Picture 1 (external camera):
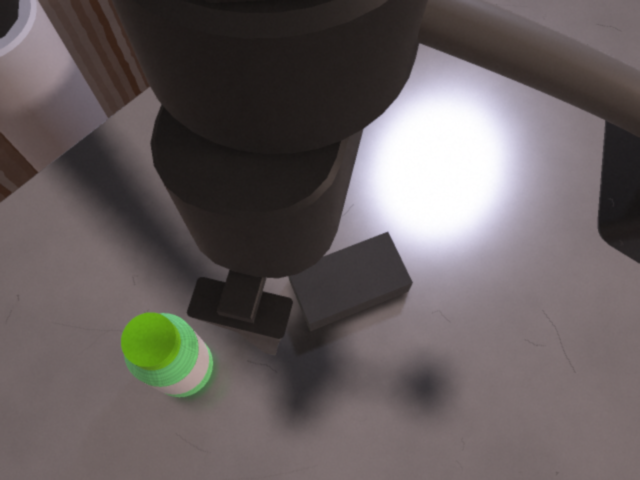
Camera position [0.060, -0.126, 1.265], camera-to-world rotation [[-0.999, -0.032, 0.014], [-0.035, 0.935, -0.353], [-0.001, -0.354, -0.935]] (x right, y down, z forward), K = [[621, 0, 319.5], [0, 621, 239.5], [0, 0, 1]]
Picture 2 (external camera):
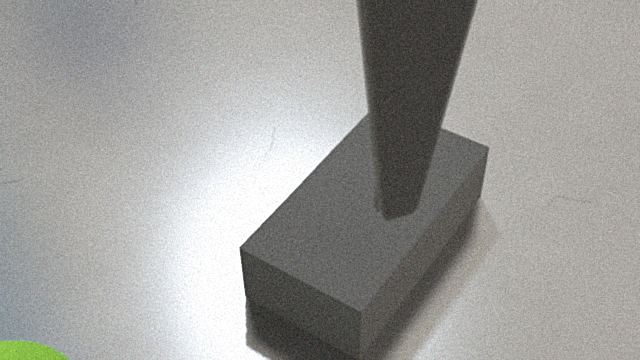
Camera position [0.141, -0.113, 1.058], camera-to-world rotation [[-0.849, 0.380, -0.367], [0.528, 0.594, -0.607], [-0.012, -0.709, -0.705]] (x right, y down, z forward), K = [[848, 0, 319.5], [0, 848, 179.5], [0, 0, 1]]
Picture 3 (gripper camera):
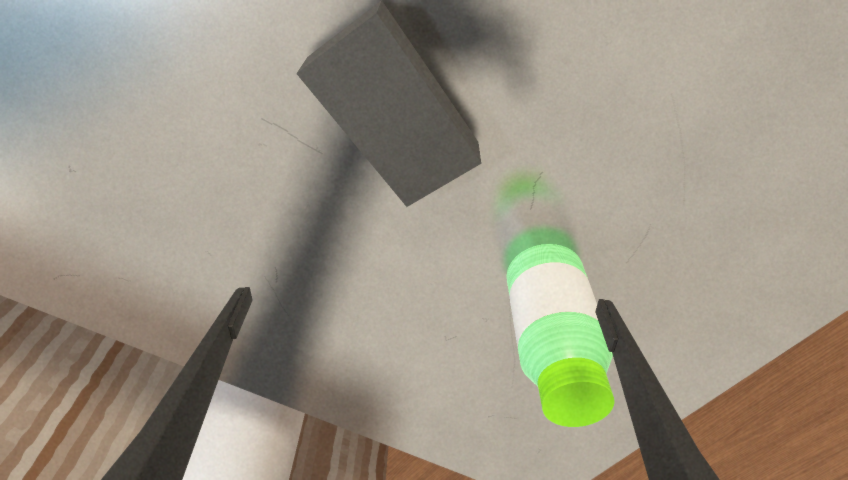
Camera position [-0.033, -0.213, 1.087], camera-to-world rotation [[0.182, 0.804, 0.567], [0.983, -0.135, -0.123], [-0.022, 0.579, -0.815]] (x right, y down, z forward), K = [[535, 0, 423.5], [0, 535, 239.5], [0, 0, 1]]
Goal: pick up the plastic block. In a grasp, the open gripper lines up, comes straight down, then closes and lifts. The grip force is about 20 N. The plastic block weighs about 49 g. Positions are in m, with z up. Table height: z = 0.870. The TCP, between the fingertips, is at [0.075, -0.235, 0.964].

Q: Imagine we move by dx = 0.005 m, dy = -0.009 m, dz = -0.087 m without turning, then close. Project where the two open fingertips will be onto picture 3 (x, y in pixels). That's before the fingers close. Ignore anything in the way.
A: [291, 175] and [529, 183]

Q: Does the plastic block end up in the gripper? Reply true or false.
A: false

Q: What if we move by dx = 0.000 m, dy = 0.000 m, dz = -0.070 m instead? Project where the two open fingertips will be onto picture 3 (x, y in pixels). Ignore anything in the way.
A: [299, 181] and [555, 189]

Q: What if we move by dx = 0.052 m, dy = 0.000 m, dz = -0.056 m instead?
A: [329, 297] and [566, 305]

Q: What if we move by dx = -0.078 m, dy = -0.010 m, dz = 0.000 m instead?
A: [84, 42] and [553, 57]

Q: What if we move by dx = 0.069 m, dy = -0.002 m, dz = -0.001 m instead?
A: [312, 427] and [590, 436]

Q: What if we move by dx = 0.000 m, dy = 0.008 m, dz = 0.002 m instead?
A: [275, 294] and [626, 306]

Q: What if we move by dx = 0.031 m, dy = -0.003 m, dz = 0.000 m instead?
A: [277, 361] and [588, 372]
